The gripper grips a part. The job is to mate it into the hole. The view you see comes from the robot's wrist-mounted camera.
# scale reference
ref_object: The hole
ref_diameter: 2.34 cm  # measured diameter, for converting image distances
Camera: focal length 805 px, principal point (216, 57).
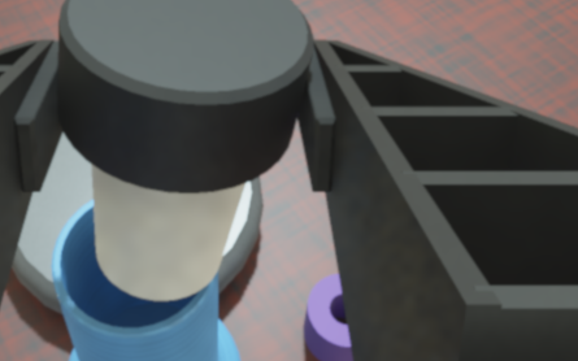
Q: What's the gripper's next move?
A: Tilt the part's rear end 9.3° left and 10.7° toward the camera, pivoting on its leading end. Shift the part 4 mm left and 1 mm away from the camera. Then slide it straight in.
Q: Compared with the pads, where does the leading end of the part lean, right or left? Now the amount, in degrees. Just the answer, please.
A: Left, 7.3°
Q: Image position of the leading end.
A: (159, 248)
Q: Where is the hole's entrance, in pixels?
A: (135, 255)
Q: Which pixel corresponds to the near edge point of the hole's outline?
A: (143, 326)
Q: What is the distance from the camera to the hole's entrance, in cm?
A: 13.0 cm
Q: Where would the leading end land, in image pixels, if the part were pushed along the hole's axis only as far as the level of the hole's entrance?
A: (160, 256)
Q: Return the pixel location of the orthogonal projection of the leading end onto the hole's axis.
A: (134, 247)
